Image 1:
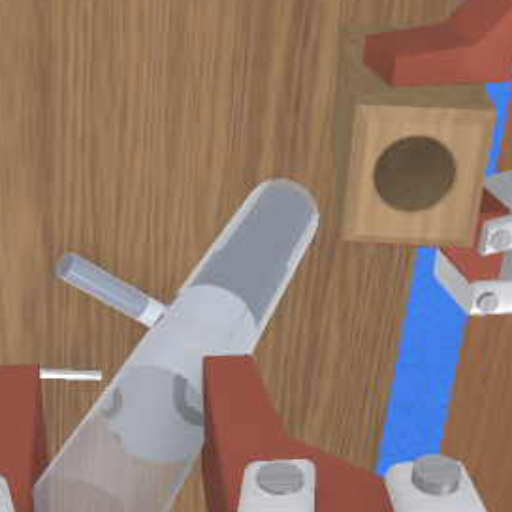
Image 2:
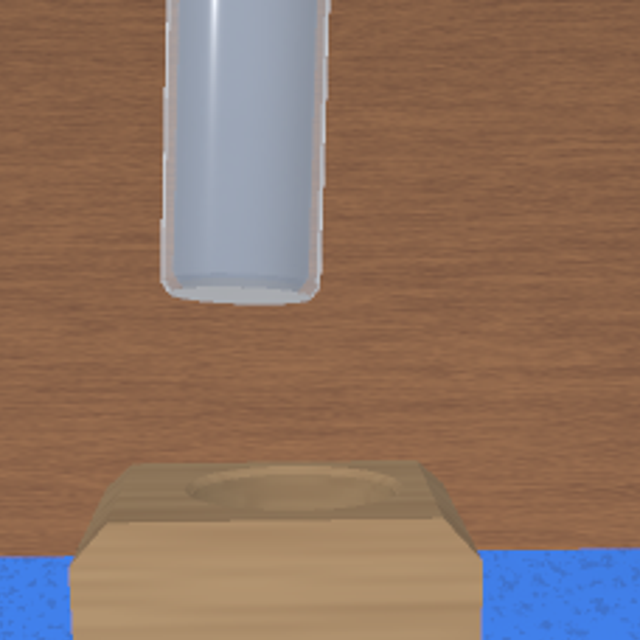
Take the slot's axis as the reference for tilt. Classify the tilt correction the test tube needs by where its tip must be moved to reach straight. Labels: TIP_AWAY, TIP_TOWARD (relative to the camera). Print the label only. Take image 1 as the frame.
TIP_TOWARD
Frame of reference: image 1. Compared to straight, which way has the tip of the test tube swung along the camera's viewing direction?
Away from the camera
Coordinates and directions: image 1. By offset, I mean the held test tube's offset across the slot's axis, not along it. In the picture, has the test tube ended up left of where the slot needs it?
Yes
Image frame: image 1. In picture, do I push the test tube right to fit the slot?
Yes
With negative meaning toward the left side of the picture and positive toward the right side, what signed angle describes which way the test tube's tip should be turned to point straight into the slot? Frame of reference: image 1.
-11°
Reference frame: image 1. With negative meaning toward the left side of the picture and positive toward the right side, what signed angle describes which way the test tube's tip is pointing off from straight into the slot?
+11°
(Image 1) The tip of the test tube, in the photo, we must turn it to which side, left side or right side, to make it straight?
left
